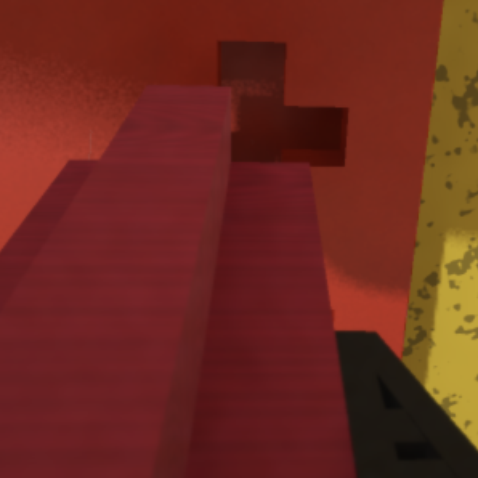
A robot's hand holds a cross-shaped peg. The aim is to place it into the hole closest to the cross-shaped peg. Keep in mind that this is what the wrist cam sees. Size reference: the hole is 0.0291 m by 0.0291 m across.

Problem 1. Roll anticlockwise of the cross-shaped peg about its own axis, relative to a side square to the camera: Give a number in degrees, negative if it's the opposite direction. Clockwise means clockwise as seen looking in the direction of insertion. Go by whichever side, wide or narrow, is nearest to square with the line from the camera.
14
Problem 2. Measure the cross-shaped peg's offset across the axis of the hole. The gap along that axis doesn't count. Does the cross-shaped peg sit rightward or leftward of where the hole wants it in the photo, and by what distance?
Leftward, 6 mm
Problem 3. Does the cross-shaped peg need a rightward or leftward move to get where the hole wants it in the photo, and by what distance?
Rightward, 6 mm
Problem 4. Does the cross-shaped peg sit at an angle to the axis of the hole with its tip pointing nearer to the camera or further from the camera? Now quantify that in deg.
0°
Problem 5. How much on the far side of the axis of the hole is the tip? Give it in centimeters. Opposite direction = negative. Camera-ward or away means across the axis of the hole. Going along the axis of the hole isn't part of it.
0.2
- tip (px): (191, 196)
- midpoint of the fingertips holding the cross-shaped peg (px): (144, 367)
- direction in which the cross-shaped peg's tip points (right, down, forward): [-0.06, -0.33, 0.94]
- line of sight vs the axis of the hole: 22°
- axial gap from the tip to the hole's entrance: 1.7 cm
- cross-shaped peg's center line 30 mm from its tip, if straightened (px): (144, 378)
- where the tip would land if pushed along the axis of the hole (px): (205, 143)
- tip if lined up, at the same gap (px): (246, 187)
